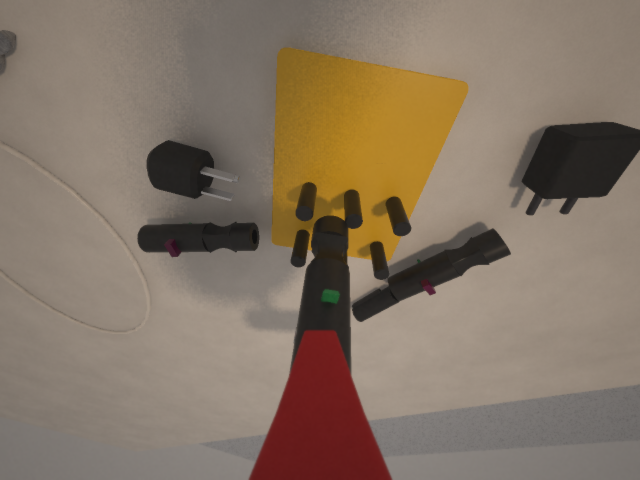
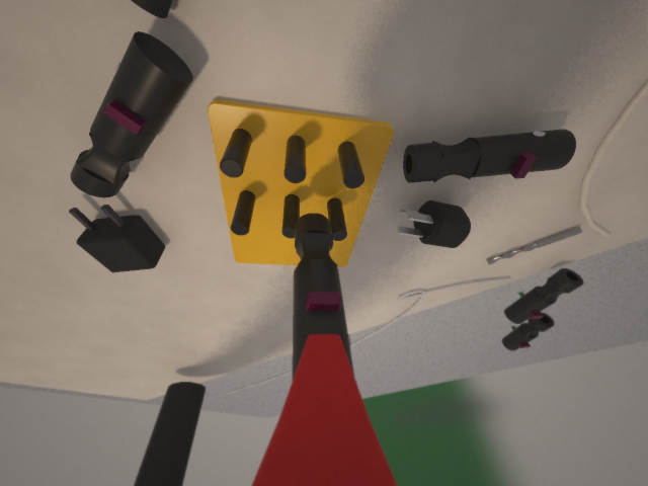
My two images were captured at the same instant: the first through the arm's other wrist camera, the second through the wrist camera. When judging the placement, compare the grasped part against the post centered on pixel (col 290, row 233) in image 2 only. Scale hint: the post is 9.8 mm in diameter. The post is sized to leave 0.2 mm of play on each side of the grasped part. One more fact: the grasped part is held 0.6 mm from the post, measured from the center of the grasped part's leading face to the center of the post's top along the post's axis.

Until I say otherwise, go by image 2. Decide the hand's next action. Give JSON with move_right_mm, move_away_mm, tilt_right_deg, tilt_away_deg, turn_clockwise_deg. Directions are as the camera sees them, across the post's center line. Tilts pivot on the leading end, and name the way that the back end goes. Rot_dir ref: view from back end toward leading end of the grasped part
{"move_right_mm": -12.0, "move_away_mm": 5.5, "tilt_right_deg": -1, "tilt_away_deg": 3, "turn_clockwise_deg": 0}
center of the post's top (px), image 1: [353, 222]
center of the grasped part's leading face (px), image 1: [330, 229]
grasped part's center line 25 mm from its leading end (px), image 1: [328, 262]
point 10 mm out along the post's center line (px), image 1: [354, 233]
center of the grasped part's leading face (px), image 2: [312, 226]
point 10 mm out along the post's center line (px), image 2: [290, 246]
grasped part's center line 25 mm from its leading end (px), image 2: [315, 262]
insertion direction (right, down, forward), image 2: [-0.06, -0.74, 0.67]
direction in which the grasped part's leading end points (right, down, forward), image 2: [-0.08, -0.70, 0.71]
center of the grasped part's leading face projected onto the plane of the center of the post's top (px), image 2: [312, 226]
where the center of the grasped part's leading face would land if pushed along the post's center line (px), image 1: [330, 228]
